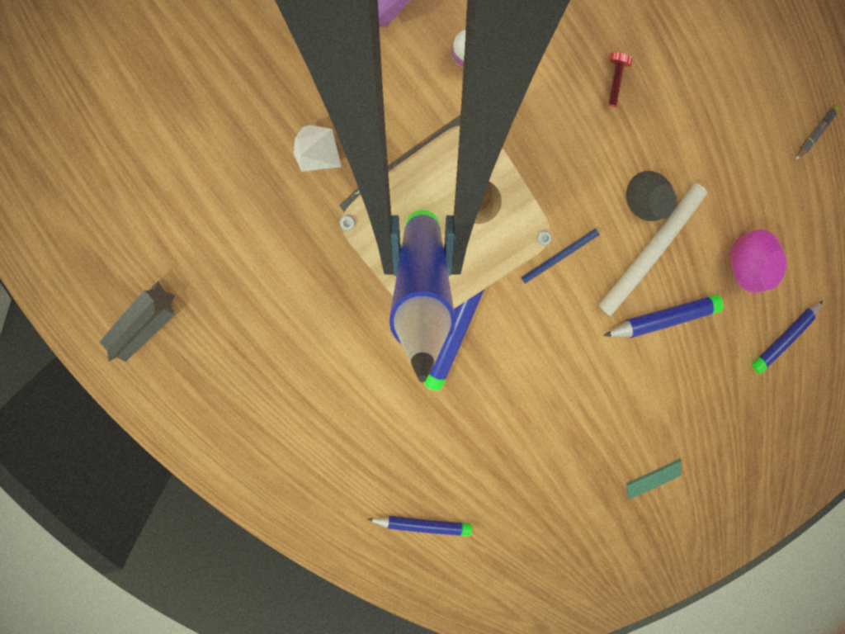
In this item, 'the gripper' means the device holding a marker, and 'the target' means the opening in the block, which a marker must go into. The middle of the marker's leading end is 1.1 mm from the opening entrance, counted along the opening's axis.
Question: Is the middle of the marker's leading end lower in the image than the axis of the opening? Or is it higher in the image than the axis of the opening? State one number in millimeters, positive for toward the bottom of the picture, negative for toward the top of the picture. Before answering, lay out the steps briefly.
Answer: Leading end at [422, 226], opening at [478, 201]
Gap along the axis ≈ 1.1 mm
Pushed straight in, it lands at [422, 225]
Its miss has a component of 24.7 px toward the bottom of the picture
Scale that way ≈ 2.27 px/mm
Offset = 24.7 / 2.27 = 10.9 mm
Answer: 10.9

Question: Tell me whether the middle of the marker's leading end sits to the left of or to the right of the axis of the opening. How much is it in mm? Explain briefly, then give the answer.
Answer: Leading end at [422, 226], opening at [478, 201]
Gap along the axis ≈ 1.1 mm
Pushed straight in, it lands at [422, 225]
Its miss has a component of 56.0 px to the left
Scale that way ≈ 2.33 px/mm
Offset = 56.0 / 2.33 = 24.0 mm
Answer: Left, 24.0 mm

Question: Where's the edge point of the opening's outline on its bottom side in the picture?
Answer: [477, 223]

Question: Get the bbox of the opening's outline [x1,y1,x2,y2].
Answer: [455, 178, 501, 223]

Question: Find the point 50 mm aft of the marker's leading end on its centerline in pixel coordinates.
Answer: [422, 264]

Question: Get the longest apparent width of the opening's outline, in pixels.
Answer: 46 px

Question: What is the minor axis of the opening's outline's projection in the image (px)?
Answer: 45 px

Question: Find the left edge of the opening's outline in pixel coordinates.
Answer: [455, 201]

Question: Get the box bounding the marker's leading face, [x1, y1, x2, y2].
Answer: [407, 211, 437, 240]

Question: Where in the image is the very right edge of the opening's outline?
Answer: [501, 202]

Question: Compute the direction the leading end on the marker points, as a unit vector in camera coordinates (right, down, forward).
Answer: [0.00, -0.45, 0.89]

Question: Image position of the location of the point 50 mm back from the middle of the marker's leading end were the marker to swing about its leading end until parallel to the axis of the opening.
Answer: [422, 264]
